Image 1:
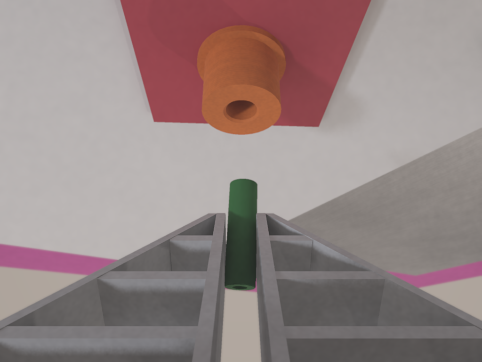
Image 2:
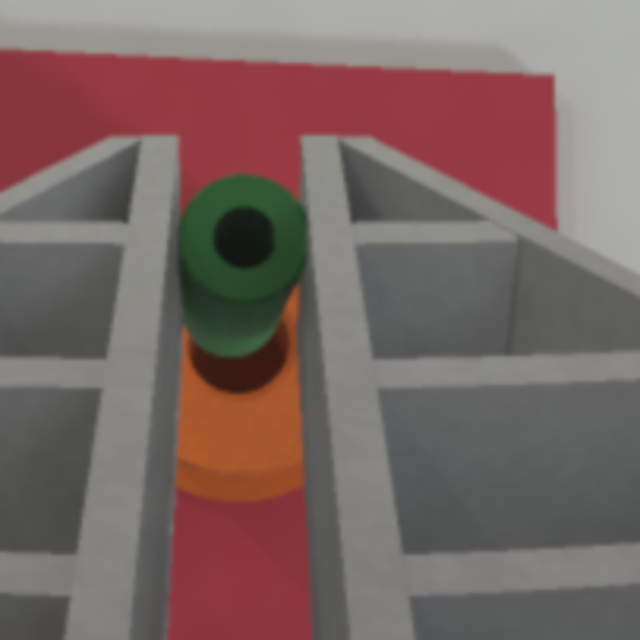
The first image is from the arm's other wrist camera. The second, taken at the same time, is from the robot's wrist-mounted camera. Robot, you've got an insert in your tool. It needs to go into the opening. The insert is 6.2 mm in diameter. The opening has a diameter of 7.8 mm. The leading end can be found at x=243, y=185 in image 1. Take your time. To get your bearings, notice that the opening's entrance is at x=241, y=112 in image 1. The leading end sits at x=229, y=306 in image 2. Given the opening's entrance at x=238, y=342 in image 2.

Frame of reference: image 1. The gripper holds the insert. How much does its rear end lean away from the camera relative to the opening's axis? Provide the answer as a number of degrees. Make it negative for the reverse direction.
0

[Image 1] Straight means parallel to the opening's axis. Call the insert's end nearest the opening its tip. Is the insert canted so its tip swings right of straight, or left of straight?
Right

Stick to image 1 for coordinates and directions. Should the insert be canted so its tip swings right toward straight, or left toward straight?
Left
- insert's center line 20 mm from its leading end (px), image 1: x=240, y=276
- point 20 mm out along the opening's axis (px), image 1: x=241, y=184
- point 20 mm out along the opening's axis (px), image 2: x=237, y=301
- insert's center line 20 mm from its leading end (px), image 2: x=242, y=246
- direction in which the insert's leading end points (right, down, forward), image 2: [-0.04, 0.35, 0.94]
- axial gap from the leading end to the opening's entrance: 2.05 cm
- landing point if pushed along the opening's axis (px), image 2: x=231, y=348
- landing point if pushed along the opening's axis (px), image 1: x=243, y=110

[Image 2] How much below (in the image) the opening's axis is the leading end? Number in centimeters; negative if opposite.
0.04

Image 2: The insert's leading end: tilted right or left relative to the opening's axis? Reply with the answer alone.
left

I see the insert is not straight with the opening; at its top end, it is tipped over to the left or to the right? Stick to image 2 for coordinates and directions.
It is tipped to the right.

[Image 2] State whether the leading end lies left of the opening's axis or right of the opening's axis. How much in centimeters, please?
left, 0.05 cm
